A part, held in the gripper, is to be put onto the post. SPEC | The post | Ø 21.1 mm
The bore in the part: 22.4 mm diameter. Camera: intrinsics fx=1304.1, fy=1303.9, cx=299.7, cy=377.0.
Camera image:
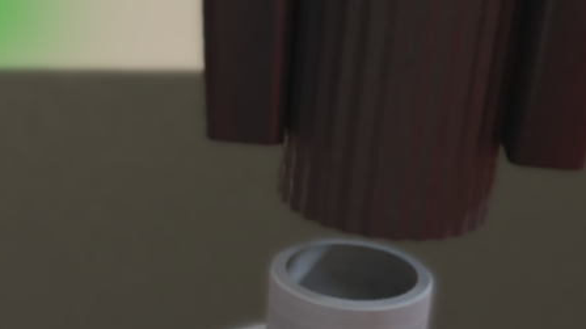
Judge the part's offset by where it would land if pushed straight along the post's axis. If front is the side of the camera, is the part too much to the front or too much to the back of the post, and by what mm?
Too much to the back, 3 mm.
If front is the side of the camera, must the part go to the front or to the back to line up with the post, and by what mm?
To the front, 3 mm.
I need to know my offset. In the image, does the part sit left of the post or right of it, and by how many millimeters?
Right of it, 3 mm
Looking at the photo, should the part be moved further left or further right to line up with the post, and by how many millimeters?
Further left, 3 mm
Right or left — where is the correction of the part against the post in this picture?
Left
